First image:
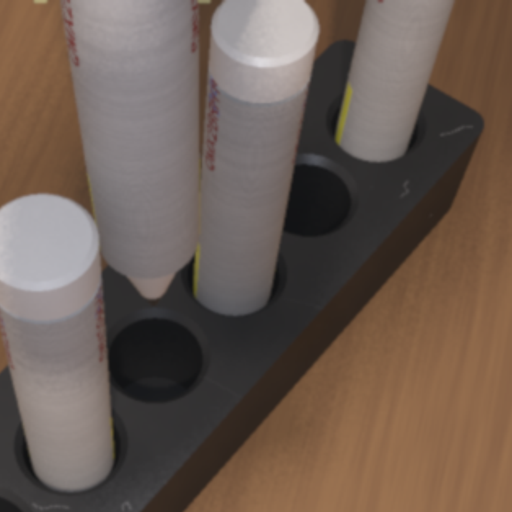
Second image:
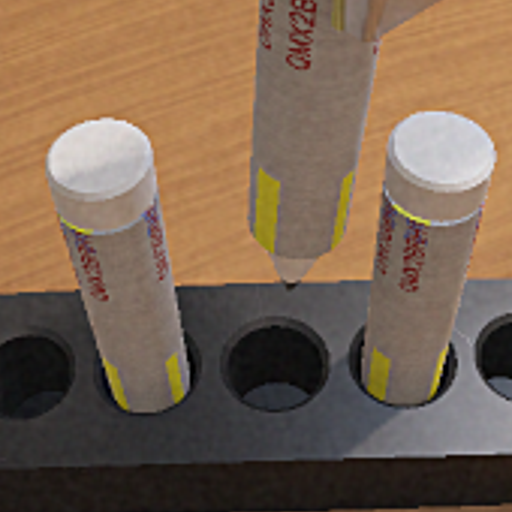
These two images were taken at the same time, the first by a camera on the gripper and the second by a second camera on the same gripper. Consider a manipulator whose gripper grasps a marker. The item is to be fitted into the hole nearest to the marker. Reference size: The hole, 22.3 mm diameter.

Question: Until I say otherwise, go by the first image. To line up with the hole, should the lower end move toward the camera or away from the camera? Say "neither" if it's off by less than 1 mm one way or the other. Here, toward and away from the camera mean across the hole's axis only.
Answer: away
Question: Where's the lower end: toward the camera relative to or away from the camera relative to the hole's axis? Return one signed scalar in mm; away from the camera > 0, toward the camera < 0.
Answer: -4.1
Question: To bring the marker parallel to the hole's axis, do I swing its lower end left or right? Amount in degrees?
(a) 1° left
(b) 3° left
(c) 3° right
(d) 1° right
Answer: b
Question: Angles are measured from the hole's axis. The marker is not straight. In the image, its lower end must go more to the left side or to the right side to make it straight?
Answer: left
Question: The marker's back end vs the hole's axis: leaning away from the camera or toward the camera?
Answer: toward
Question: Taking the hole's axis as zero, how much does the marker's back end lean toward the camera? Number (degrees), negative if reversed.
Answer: 3
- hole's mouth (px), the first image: (155,354)
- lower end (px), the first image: (153,301)
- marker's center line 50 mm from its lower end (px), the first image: (140,138)
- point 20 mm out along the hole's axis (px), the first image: (155,306)
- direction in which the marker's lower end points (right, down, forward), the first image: [0.07, 0.36, 0.93]
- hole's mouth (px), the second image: (274,362)
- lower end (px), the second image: (289,287)
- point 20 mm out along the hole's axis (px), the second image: (273,316)
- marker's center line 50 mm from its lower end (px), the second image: (308,124)
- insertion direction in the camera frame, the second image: [-0.03, 0.42, 0.91]
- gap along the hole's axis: 27.8 mm
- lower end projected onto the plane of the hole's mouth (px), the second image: (289,354)
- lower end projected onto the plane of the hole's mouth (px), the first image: (153,370)
